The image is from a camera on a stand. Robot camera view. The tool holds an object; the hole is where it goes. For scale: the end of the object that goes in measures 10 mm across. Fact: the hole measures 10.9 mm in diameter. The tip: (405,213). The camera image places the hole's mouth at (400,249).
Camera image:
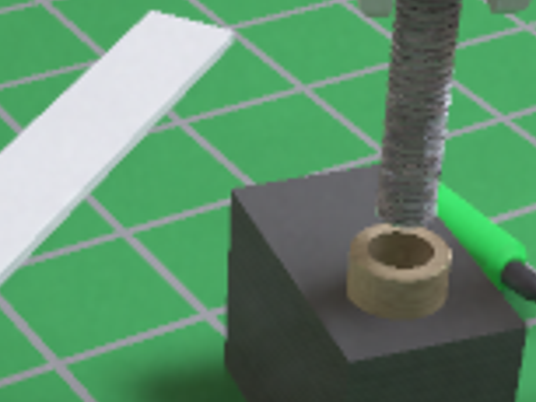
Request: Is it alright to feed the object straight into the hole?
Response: Yes. It's lined up and straight, so push it straight in.
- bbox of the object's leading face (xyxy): [375, 197, 435, 229]
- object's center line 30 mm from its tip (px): (424,42)
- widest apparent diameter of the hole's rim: 67 px
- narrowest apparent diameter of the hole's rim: 37 px
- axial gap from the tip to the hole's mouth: 6.7 mm
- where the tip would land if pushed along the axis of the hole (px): (401,248)
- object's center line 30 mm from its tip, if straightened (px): (424,42)
